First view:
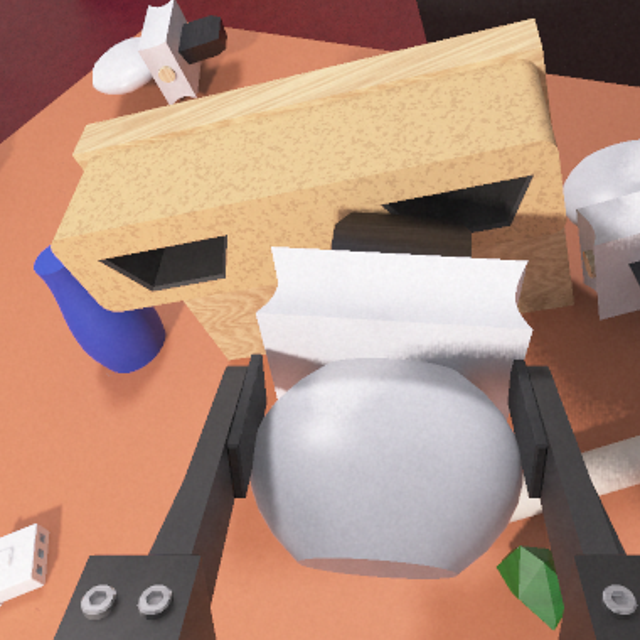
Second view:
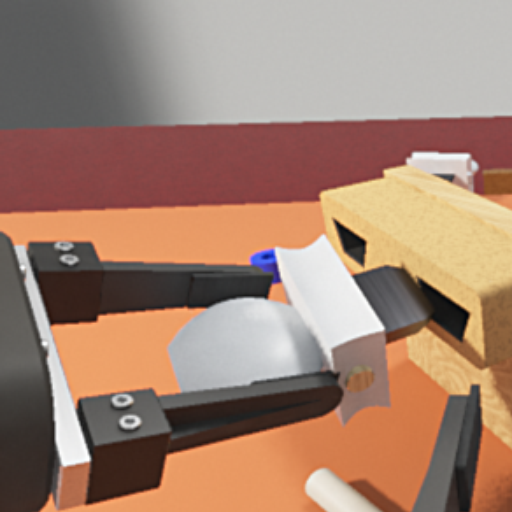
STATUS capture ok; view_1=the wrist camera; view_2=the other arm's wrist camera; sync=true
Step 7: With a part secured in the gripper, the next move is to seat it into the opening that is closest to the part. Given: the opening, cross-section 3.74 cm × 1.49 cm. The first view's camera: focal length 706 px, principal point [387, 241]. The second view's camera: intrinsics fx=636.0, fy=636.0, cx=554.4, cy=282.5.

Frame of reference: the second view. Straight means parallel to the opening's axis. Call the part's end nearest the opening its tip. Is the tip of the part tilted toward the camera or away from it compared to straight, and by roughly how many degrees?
Toward the camera, 5°
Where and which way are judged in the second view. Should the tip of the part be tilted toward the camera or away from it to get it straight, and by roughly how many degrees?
Away from the camera, 5°
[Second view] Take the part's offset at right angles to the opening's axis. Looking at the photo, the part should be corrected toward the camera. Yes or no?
Yes
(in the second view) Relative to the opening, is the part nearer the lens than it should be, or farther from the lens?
Farther
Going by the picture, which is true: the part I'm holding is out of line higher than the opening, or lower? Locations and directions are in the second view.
higher
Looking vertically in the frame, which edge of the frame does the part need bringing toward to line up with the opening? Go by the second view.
The bottom edge
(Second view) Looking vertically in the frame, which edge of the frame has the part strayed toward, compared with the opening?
The top edge
